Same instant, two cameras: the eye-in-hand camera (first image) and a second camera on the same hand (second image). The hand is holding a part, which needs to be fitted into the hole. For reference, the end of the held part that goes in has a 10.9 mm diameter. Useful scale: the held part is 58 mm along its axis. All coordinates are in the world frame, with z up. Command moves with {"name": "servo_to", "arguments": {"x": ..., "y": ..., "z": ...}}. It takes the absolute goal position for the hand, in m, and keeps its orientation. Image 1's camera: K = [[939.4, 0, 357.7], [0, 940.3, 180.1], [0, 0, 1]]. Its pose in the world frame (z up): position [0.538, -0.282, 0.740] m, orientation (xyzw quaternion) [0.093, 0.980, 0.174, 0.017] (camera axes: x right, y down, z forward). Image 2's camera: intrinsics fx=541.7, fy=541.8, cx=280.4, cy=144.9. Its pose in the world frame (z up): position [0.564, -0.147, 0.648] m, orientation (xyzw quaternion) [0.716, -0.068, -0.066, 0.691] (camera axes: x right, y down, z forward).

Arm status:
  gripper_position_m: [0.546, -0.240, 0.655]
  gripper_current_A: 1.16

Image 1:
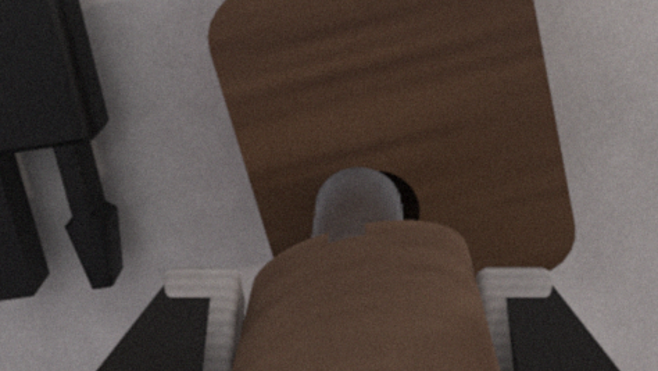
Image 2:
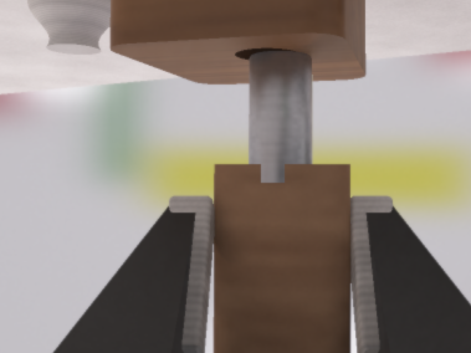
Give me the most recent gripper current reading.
1.16 A
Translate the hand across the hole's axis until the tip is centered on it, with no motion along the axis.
{"name": "servo_to", "arguments": {"x": 0.544, "y": -0.239, "z": 0.655}}
